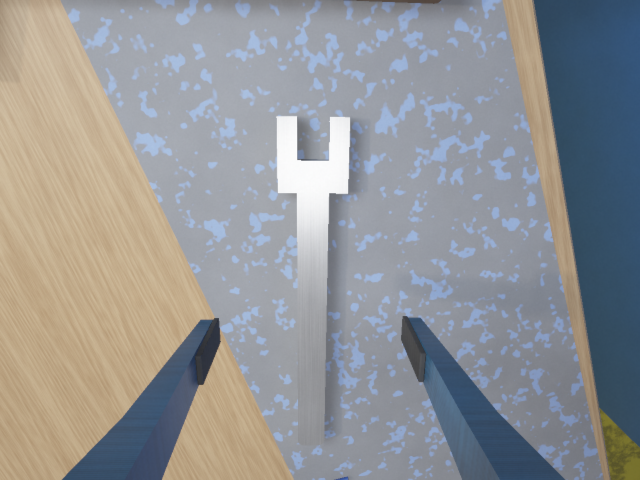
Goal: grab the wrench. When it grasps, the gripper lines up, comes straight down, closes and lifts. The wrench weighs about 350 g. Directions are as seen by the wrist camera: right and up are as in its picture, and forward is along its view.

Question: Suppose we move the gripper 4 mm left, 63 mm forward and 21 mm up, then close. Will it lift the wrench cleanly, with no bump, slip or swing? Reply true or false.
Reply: false

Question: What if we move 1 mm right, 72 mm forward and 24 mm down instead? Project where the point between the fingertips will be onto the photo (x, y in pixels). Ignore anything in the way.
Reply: [316, 341]

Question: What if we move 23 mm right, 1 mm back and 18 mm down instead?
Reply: [366, 371]

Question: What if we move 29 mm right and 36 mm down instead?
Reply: [380, 414]

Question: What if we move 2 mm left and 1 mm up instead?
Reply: [305, 326]

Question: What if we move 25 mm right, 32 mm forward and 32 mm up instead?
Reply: [362, 250]

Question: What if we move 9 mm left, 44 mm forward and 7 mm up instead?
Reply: [295, 297]

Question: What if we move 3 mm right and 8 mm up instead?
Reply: [318, 310]

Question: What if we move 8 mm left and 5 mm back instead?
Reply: [291, 331]
